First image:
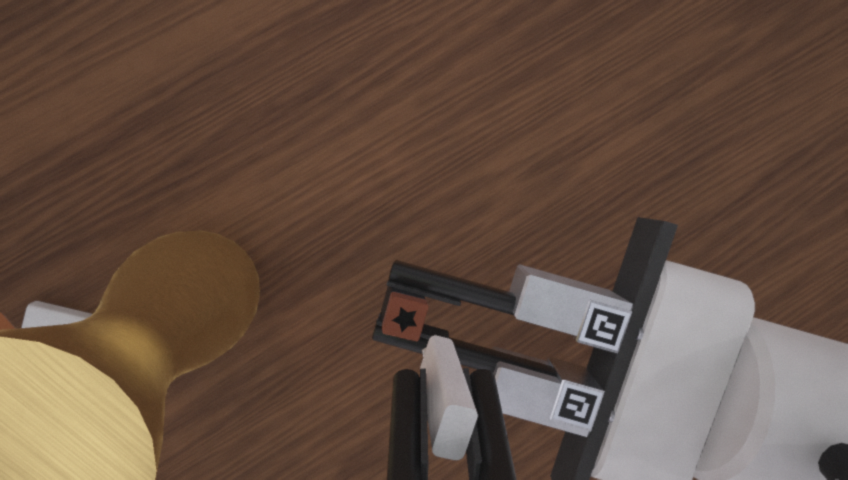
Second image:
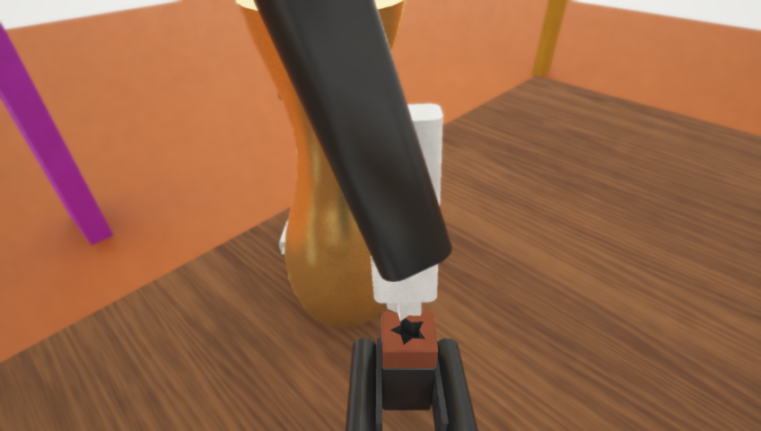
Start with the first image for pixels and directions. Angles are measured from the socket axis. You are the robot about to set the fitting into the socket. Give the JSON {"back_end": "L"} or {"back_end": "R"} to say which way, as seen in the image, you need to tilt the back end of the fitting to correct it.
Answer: {"back_end": "R"}

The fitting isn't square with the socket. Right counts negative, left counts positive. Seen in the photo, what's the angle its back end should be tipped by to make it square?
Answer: -2°

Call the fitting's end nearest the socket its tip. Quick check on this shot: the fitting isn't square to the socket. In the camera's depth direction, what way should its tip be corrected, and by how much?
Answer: Away from the camera, 2°

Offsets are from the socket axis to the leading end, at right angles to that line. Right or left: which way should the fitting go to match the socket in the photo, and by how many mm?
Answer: Left, 7 mm

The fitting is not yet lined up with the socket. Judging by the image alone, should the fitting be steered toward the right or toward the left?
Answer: Toward the left

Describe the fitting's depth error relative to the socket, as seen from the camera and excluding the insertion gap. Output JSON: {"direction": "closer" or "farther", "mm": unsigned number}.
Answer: {"direction": "farther", "mm": 6}

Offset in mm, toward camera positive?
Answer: -6 mm
